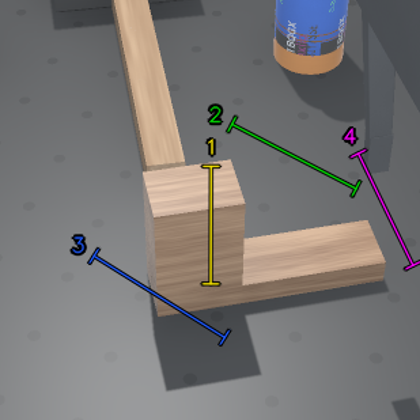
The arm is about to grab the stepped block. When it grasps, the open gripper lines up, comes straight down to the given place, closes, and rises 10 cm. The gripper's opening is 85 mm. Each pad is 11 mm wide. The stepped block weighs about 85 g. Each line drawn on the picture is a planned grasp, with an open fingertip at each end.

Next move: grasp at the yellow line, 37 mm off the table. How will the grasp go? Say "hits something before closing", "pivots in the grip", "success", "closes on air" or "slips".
success
